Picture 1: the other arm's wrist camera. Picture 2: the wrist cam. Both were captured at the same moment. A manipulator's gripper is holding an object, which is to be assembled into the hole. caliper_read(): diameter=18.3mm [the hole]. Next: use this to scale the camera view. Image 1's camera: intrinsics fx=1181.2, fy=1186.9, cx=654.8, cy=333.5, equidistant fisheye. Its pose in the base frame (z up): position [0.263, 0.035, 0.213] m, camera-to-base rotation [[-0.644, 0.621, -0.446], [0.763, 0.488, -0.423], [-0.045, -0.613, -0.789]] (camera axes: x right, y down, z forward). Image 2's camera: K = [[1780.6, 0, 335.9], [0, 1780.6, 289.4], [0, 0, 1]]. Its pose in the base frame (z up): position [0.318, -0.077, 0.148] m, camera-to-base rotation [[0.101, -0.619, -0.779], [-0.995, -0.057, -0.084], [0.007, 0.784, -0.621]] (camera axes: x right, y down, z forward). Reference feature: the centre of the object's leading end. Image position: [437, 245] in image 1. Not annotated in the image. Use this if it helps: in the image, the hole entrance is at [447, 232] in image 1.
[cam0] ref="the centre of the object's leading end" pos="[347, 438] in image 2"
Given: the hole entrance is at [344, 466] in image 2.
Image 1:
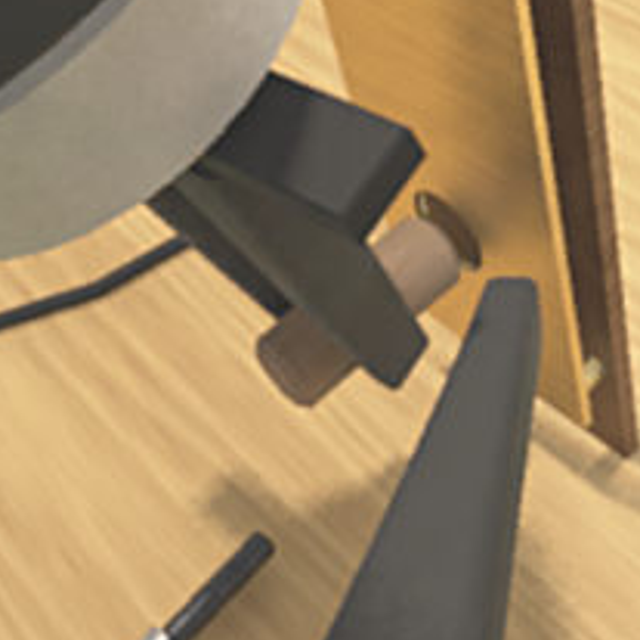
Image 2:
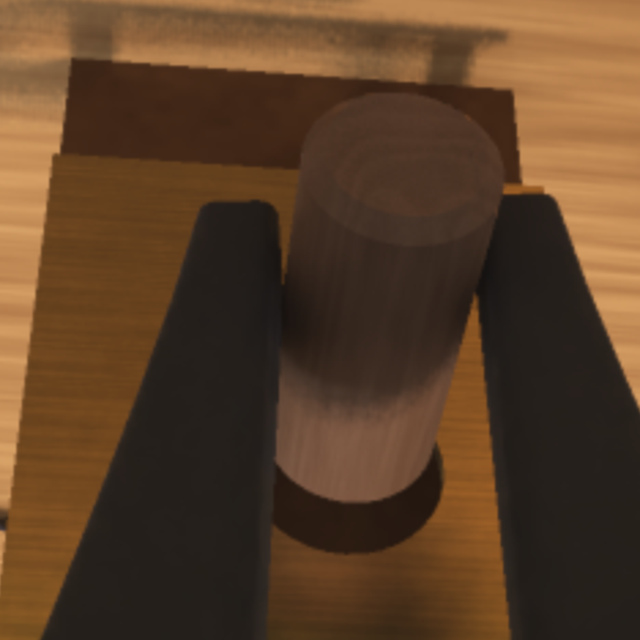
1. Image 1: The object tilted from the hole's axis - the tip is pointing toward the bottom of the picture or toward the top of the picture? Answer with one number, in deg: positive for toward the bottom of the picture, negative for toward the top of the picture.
0
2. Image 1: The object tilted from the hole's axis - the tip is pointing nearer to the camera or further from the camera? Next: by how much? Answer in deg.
0°
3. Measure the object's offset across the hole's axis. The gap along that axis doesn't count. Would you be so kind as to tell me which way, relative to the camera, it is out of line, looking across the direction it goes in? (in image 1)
Away from the camera
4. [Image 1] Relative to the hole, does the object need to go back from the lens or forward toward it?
Forward toward the lens, 0.8 mm.
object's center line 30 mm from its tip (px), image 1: [312, 349]
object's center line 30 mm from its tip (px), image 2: [391, 223]
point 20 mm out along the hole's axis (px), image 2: [371, 334]
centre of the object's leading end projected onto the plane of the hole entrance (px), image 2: [344, 456]
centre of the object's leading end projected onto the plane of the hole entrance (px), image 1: [448, 236]
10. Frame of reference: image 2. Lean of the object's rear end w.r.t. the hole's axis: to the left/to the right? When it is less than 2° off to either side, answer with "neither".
neither
